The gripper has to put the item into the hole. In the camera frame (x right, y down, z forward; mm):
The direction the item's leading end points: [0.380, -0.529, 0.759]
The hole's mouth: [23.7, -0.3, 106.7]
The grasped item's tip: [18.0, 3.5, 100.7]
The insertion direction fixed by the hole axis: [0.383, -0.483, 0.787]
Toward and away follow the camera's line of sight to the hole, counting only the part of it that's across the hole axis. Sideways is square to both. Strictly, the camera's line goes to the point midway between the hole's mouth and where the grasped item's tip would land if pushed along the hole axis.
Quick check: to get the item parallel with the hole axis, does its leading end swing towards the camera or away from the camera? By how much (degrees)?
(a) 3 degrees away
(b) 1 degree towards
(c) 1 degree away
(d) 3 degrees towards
a
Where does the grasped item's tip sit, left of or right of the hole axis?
Left
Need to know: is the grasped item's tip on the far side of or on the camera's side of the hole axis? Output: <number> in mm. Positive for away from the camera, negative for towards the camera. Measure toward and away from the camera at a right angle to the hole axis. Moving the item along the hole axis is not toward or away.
+0.7
